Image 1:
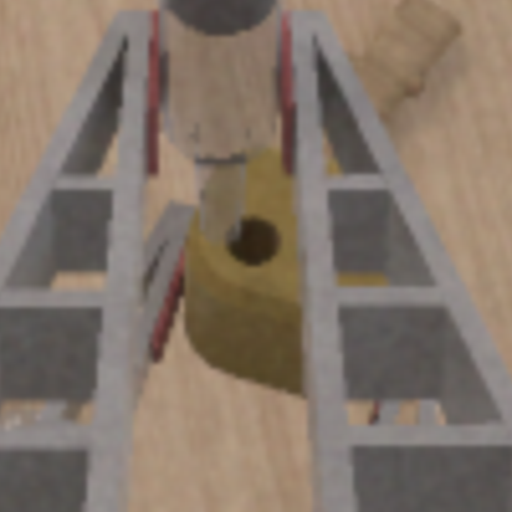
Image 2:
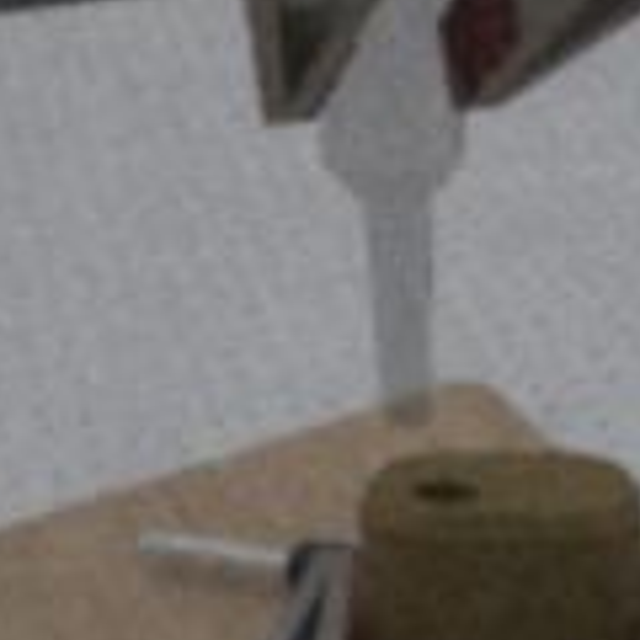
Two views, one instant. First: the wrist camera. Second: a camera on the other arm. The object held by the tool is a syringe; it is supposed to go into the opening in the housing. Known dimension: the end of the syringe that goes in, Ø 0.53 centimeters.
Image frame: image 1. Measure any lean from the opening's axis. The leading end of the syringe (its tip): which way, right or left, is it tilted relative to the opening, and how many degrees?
Right, 2°

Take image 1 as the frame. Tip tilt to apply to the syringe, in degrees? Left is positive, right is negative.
+2°

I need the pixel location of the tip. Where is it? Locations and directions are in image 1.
(220, 226)

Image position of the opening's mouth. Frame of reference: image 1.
(253, 240)

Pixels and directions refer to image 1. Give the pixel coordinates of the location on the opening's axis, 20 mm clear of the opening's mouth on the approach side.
(262, 141)

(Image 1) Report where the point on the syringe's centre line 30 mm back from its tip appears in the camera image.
(220, 61)

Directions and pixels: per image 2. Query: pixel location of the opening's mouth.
(444, 492)

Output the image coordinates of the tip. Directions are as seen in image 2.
(407, 419)

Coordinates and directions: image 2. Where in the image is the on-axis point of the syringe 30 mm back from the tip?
(388, 33)

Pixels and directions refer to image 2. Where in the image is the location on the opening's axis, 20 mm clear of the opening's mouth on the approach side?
(442, 254)

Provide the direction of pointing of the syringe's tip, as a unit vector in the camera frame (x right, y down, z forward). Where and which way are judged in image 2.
[0.03, 0.93, 0.38]

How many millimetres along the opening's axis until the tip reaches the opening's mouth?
7 mm

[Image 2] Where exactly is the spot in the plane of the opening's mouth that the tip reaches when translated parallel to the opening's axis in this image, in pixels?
(409, 505)

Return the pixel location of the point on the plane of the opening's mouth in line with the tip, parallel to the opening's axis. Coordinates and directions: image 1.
(218, 260)

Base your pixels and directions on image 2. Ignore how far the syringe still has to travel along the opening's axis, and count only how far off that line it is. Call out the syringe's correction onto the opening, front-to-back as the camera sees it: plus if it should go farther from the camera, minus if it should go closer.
+3 mm

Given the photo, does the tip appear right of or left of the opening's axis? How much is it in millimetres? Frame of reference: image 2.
left, 3 mm

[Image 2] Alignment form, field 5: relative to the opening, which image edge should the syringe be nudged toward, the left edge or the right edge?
Right edge
